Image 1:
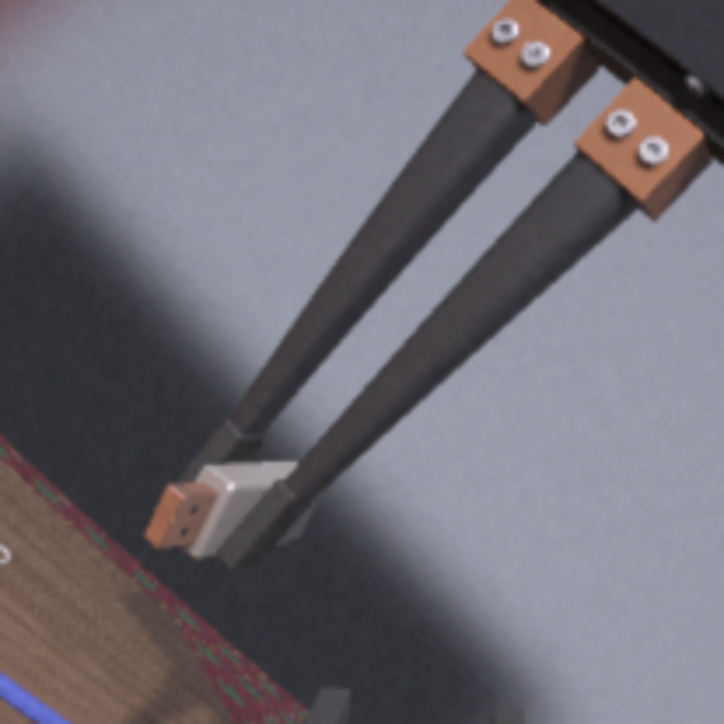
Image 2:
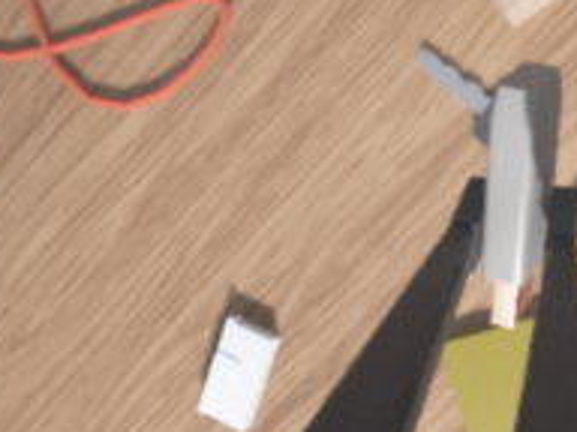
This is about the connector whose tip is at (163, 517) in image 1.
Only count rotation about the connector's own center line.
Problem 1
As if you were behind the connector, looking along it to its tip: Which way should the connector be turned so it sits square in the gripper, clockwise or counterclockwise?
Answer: counterclockwise
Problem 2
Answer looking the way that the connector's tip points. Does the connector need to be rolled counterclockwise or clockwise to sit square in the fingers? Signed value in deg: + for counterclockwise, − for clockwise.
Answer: 13
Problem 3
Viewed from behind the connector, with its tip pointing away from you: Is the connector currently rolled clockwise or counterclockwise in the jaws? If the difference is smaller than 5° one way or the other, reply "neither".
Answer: clockwise
